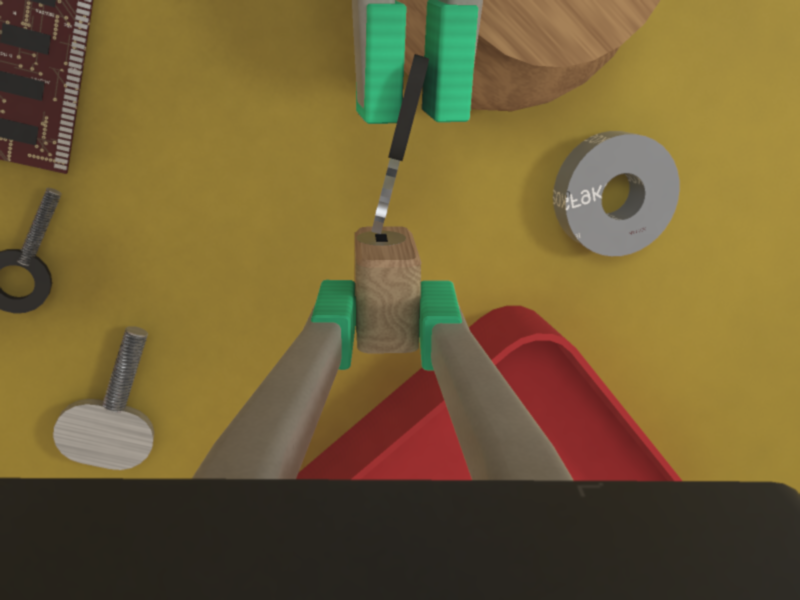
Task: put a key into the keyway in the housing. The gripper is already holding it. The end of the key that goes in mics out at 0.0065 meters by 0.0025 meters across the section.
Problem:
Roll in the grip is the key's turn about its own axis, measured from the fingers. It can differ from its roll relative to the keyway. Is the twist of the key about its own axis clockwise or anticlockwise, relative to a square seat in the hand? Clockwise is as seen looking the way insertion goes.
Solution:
Clockwise
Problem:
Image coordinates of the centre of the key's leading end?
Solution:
(376, 231)
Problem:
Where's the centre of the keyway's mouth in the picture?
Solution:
(381, 238)
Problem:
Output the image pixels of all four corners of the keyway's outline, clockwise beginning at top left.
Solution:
(374, 233), (386, 233), (388, 242), (376, 242)
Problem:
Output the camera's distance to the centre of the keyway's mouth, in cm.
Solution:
18.8 cm
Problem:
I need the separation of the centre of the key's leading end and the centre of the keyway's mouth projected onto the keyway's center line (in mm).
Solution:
1.6 mm
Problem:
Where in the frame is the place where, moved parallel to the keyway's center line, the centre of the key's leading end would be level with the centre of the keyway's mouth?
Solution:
(376, 238)
